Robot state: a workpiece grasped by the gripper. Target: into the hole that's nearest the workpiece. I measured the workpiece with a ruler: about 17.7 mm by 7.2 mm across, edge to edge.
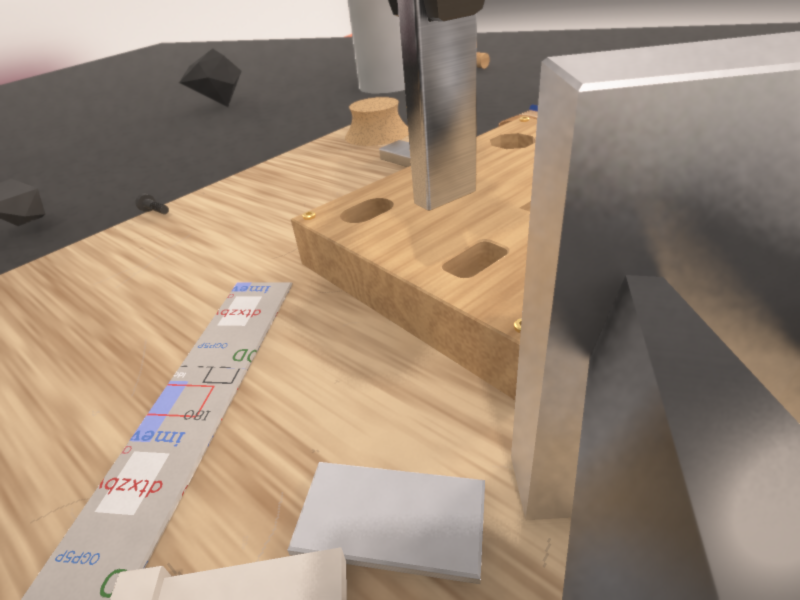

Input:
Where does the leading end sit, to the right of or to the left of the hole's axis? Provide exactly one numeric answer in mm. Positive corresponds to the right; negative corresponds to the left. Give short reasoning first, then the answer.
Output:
Leading end at [445, 197], hole at [475, 257]
Gap along the axis ≈ 24.8 mm
Pushed straight in, it lands at [448, 271]
Its miss has a component of 27.1 px to the left
Scale that way ≈ 3.19 px/mm
Offset = 27.1 / 3.19 = 8.5 mm
So: -8.5
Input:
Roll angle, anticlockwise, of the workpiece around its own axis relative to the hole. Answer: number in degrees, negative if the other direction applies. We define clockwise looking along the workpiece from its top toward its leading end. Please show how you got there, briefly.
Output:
Across its leading end, its midline runs from [422, 207] to [467, 188]
Matched to the hole, that would run from [424, 208] to [465, 187]
So it's rolled about 7° clockwise
So: -7
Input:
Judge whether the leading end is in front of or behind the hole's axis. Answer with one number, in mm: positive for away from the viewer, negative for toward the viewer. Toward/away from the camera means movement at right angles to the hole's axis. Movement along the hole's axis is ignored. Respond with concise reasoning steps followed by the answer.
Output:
Leading end at [445, 197], hole at [475, 257]
Gap along the axis ≈ 24.8 mm
Pushed straight in, it lands at [448, 271]
Its miss has a component of 13.4 px toward the viewer
Scale that way ≈ 1.73 px/mm
Offset = 13.4 / 1.73 = 7.7 mm
So: -7.7
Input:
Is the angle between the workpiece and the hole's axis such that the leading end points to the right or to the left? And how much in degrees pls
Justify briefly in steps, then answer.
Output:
Leading end at [445, 197]
30 mm back along its center line: [441, 83]
If it were straight, that would be at [441, 83]
The difference has a component of 0.0 px to the right
At about 4.14 px/mm, that's 0.0 / 4.14 = 0.0 mm
Its top leans asin(0.0 / 30) = 0° that way
So: 0°
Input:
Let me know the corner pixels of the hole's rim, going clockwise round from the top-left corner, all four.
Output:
[437, 265], [483, 237], [511, 249], [466, 279]
